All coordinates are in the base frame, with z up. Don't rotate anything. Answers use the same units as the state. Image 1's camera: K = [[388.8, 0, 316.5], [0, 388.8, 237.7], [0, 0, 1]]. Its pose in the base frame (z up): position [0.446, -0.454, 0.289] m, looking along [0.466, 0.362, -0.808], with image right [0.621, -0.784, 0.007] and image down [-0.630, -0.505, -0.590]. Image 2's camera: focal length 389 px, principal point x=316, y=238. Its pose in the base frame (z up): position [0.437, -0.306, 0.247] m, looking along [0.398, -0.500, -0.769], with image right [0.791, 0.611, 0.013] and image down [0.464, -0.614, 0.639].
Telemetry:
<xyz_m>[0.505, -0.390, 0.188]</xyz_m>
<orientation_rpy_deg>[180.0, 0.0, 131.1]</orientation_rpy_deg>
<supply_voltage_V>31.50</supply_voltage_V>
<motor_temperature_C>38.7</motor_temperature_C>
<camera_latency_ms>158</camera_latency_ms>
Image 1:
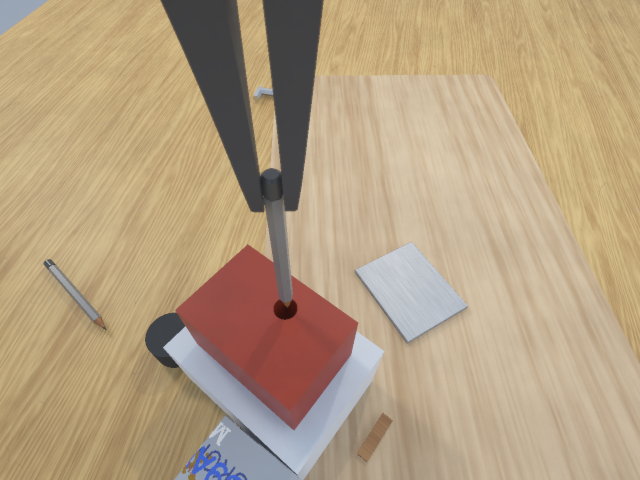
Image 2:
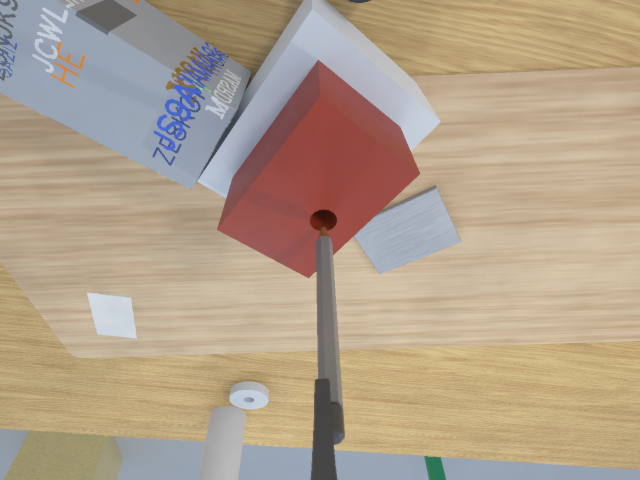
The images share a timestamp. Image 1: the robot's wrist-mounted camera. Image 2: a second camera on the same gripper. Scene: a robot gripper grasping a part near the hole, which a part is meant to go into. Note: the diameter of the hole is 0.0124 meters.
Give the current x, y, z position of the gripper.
[0.505, -0.390, 0.188]

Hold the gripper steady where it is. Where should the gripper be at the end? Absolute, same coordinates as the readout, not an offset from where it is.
[0.505, -0.390, 0.188]
